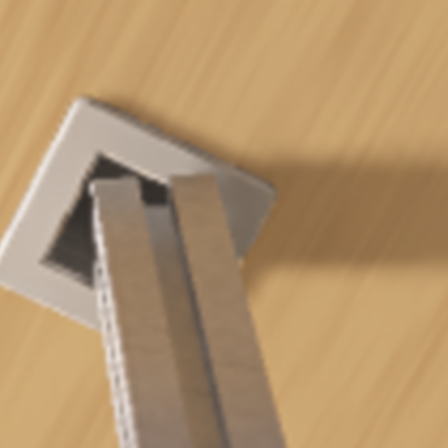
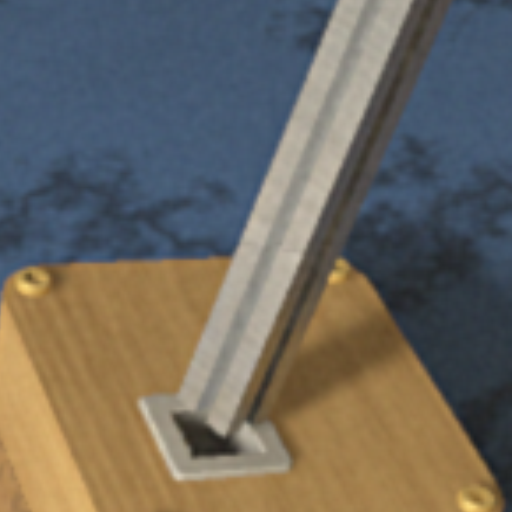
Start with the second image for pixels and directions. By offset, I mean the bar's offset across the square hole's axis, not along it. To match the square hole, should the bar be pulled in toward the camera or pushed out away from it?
Pulled in

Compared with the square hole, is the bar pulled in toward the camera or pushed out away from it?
Pushed out

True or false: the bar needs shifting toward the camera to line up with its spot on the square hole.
True

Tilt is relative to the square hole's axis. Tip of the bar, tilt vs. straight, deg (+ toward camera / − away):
5.4°

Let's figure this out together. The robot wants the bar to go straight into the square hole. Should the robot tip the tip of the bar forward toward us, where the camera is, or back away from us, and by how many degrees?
Back away from us, 5.4 degrees.

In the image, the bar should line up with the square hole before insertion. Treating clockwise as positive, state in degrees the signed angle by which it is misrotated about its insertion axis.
-27.5°

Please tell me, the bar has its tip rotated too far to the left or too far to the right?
Too far to the left.
